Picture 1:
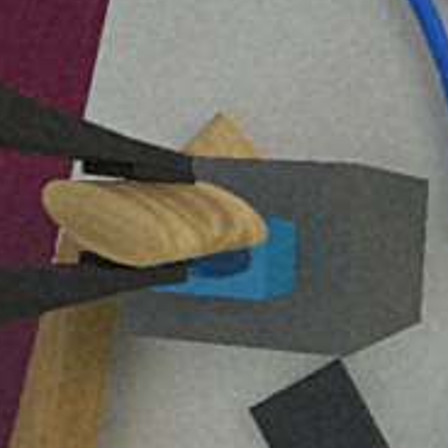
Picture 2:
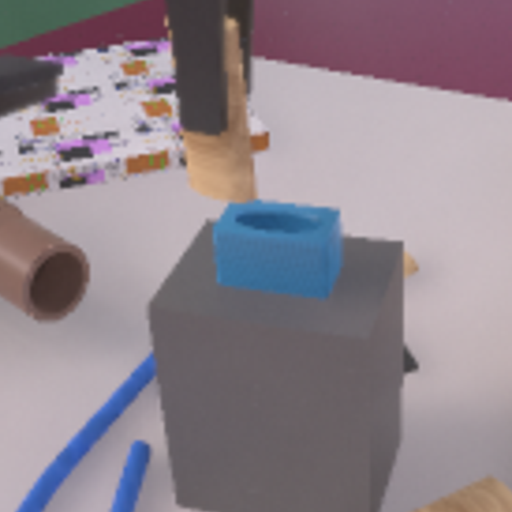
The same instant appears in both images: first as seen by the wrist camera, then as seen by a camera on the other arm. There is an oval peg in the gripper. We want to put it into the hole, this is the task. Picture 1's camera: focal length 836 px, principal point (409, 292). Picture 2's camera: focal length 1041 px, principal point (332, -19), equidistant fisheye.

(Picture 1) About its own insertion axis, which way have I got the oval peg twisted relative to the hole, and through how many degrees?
Clockwise, through 24.1 degrees.

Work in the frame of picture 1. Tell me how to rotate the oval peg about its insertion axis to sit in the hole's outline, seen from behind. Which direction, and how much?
Counterclockwise, 24.1 degrees

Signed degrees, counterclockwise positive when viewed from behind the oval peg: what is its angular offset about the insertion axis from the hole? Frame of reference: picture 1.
-24.1

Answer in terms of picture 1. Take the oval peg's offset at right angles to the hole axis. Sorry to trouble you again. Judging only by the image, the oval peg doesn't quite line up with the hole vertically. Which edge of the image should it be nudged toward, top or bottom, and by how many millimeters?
Bottom, 7.9 mm

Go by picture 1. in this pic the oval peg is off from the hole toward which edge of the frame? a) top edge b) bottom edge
a

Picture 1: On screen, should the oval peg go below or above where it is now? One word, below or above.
below

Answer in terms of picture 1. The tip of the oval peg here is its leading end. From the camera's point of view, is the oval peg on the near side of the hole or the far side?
The near side.

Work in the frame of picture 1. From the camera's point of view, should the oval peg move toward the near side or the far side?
Toward the far side.

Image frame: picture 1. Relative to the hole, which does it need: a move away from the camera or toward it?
away

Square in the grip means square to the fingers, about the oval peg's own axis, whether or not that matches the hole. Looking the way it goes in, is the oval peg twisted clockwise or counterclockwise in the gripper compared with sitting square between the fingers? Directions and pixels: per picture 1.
It's twisted clockwise in the gripper.

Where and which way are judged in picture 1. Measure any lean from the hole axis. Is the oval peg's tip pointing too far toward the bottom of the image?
No

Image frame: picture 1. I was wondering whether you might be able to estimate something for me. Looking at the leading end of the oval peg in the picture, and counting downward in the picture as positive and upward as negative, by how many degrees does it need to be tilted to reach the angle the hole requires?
+2.8°

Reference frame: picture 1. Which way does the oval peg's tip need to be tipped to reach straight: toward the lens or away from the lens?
Toward the lens, by 3.9°.

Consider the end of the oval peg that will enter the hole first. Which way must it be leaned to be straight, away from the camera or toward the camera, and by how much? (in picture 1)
Toward the camera, 3.9°
